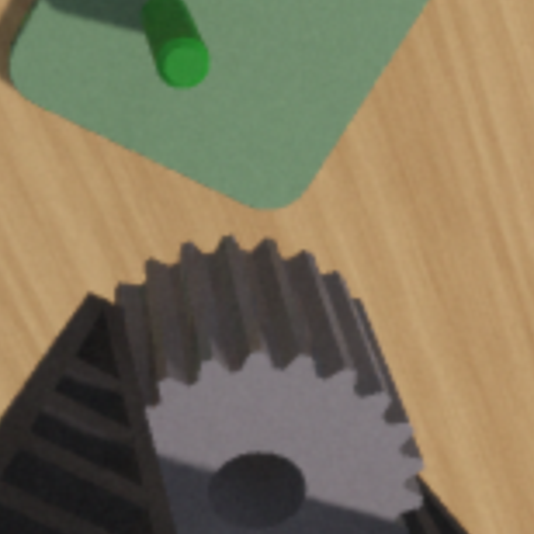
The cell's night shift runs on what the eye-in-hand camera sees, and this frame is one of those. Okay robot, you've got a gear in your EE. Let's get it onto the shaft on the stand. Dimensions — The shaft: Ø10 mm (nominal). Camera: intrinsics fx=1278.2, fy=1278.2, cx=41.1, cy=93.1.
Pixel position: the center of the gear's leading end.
(229, 359)

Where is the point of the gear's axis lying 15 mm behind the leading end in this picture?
(245, 437)

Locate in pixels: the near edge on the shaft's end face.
(178, 48)

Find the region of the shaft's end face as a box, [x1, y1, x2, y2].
[164, 47, 203, 84]

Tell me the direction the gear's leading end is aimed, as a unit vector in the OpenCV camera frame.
[0.01, -0.40, 0.92]

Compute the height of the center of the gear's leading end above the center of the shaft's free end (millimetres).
80.5

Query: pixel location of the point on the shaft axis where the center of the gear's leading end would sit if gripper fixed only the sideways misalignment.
(269, 282)

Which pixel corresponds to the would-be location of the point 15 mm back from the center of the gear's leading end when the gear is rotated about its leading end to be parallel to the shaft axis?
(250, 431)

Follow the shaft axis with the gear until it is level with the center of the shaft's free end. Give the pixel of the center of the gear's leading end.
(158, 121)

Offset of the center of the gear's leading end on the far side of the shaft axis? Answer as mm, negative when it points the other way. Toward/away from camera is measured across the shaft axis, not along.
8.7

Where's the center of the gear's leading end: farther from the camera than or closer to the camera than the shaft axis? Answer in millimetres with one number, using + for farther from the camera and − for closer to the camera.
8.7

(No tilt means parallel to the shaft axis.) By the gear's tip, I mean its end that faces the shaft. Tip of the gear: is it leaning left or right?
Right.

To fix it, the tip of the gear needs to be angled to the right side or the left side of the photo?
It needs to be angled to the left side.

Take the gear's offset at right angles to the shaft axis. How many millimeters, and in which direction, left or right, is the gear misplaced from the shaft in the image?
7.7 mm, left

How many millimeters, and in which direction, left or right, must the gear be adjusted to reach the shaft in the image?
7.7 mm, right
